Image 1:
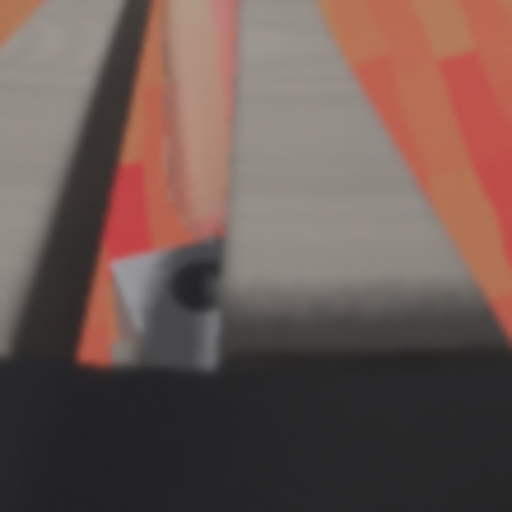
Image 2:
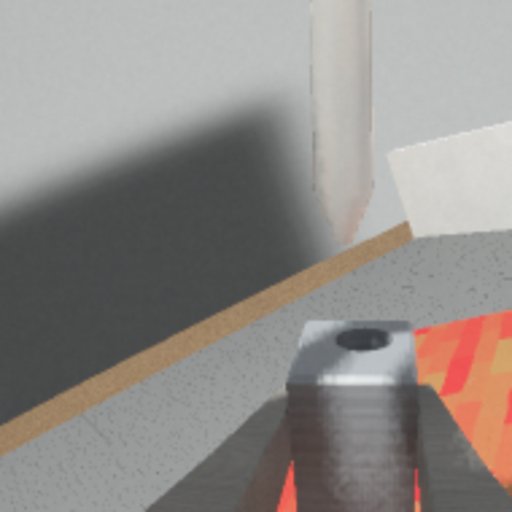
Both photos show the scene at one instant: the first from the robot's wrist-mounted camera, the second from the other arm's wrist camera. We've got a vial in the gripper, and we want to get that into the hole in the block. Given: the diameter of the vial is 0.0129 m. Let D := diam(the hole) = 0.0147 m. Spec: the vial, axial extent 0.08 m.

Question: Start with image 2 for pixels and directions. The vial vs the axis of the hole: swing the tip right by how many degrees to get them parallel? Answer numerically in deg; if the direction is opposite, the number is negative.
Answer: 0
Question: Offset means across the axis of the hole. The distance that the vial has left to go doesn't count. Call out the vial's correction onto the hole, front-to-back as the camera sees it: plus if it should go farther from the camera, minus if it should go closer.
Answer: +9.8 mm
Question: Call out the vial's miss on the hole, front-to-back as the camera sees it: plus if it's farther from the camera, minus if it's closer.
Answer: -9.8 mm
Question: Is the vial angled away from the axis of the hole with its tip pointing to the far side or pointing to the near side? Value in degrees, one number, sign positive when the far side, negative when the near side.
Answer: 0
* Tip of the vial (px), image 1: (204, 236)
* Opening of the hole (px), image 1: (205, 285)
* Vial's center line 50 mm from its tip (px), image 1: (201, 21)
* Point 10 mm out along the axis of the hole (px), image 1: (205, 254)
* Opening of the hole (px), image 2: (364, 339)
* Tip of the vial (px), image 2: (344, 243)
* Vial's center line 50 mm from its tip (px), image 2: (340, 12)
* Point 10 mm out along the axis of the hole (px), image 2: (363, 301)
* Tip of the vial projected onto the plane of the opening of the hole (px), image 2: (347, 356)
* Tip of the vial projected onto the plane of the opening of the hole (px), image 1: (205, 325)
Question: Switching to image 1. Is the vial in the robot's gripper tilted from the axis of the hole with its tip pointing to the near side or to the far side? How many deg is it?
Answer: 0 degrees
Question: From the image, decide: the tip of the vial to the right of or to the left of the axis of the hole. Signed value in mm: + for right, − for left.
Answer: -0.1
